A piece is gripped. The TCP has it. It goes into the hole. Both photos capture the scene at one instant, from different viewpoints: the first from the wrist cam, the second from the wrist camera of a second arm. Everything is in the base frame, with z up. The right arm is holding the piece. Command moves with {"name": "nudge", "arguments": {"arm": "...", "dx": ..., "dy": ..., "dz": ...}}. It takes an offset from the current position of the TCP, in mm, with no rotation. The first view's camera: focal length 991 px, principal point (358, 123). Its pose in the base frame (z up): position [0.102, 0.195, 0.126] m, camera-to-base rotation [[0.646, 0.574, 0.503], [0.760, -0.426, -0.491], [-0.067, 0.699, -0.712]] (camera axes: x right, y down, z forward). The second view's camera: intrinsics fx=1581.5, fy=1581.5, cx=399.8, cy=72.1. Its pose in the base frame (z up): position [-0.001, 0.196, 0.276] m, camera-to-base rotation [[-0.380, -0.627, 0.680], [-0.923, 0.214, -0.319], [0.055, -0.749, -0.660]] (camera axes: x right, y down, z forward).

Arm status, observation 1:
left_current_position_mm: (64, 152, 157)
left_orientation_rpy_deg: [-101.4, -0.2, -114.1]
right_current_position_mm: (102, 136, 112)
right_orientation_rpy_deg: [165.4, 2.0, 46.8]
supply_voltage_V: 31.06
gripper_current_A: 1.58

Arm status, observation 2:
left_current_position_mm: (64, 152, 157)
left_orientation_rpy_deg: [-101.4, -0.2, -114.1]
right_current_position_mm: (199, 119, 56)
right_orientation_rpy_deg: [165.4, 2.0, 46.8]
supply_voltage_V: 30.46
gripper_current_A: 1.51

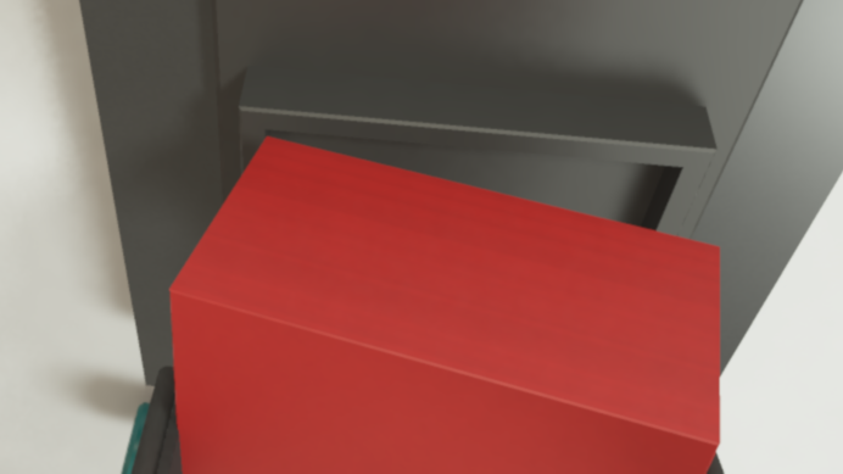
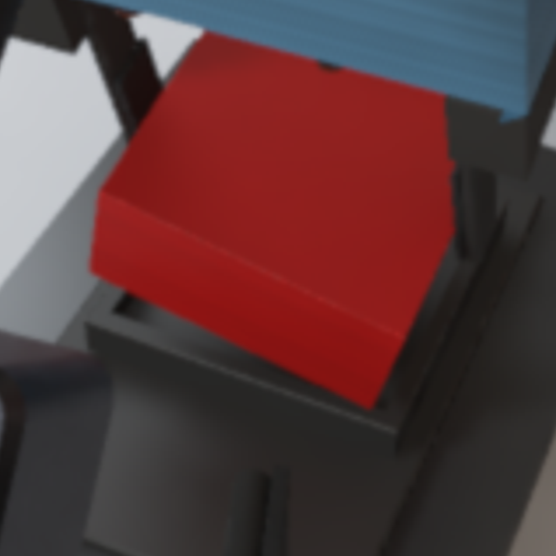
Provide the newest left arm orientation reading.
[-101.4, -0.2, -114.1]

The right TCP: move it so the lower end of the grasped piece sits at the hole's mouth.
{"name": "nudge", "arguments": {"arm": "right", "dx": 5, "dy": -5, "dz": -18}}

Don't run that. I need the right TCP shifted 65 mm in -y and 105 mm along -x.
{"name": "nudge", "arguments": {"arm": "right", "dx": -105, "dy": -65, "dz": 0}}
